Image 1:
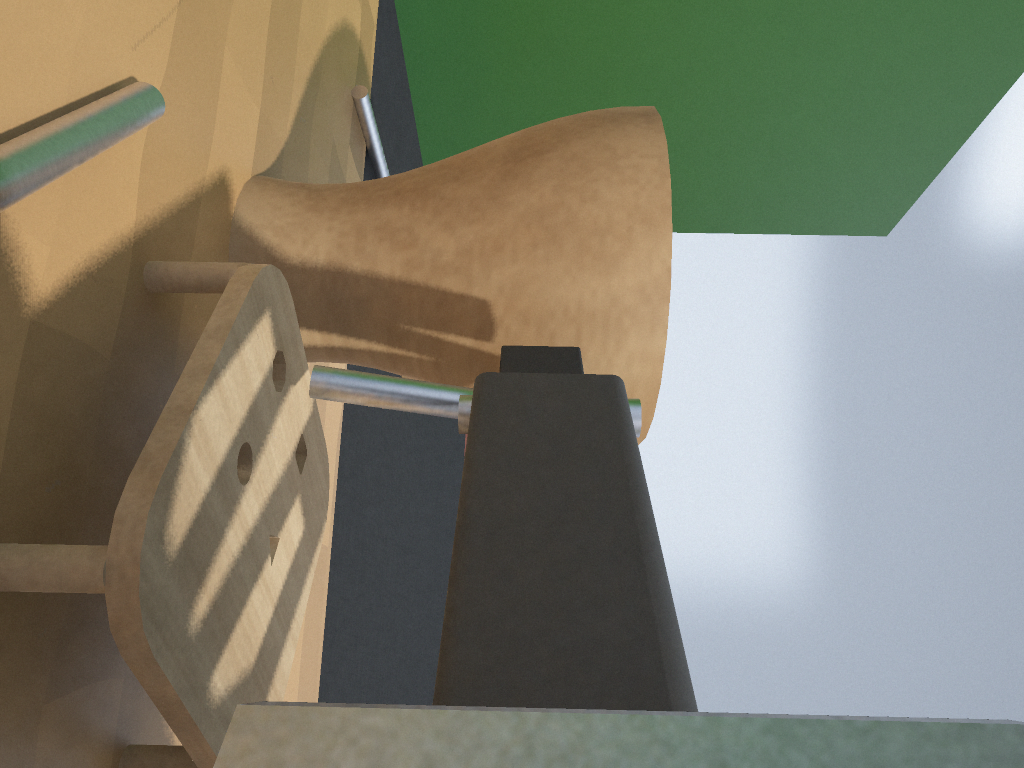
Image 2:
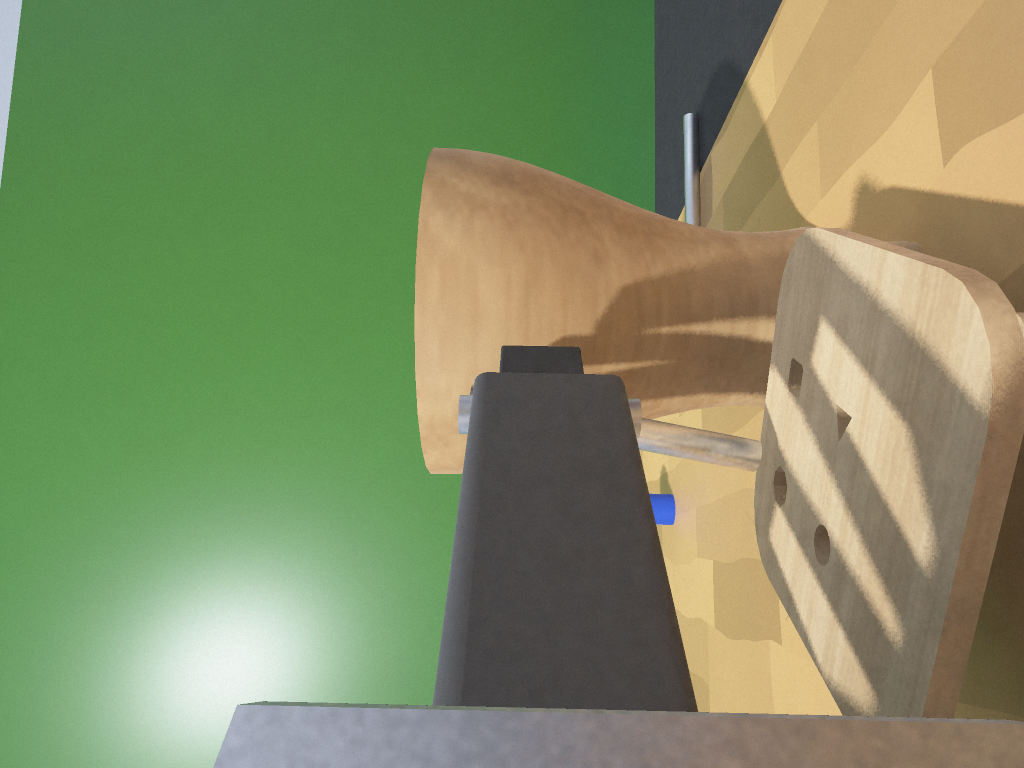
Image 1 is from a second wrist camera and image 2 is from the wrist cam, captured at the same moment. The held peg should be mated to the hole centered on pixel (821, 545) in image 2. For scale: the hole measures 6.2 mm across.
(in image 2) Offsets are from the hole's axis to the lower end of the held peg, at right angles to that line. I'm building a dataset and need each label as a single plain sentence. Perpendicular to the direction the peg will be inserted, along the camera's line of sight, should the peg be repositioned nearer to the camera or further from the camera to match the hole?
It should be repositioned nearer to the camera.
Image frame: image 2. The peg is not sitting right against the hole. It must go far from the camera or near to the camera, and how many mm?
Near to the camera, by 18 mm.
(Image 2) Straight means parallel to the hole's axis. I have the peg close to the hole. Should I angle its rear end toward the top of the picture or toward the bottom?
Bottom
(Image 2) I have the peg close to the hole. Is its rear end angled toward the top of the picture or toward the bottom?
Top
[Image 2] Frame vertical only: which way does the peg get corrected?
Toward the bottom
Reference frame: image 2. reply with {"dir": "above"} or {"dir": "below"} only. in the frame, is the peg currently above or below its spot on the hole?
{"dir": "above"}
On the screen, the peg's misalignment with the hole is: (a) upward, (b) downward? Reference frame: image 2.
(a) upward
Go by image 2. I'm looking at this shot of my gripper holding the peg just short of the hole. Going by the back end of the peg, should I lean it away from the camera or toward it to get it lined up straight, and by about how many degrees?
Away from the camera, 4°
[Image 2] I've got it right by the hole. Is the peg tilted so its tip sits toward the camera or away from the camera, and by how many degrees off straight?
Tip away from the camera, 4°
